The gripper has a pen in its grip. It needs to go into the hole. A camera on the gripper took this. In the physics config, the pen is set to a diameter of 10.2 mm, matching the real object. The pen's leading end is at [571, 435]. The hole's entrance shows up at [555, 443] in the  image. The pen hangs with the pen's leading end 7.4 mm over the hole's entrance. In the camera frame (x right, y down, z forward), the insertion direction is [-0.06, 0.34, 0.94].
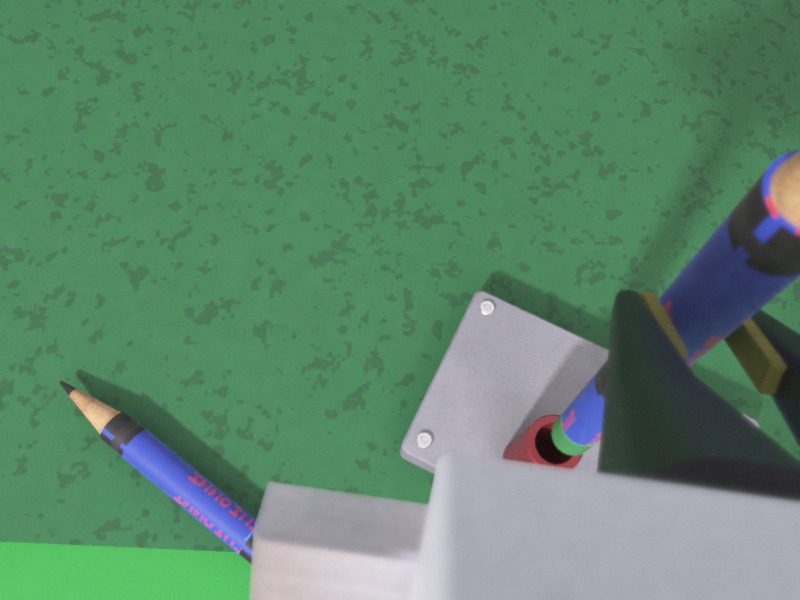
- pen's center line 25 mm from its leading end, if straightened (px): [603, 415]
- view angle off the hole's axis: 18°
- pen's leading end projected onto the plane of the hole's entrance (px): [563, 440]
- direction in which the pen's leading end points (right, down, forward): [0.02, 0.36, 0.93]

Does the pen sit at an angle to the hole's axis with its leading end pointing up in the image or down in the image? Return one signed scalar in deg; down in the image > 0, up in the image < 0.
1

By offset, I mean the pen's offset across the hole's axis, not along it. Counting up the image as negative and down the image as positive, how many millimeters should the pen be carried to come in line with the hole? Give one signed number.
+0.7 mm

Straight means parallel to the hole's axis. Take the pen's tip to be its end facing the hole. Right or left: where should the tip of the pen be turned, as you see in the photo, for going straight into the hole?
left

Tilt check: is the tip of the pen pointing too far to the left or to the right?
right
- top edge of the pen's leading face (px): [570, 419]
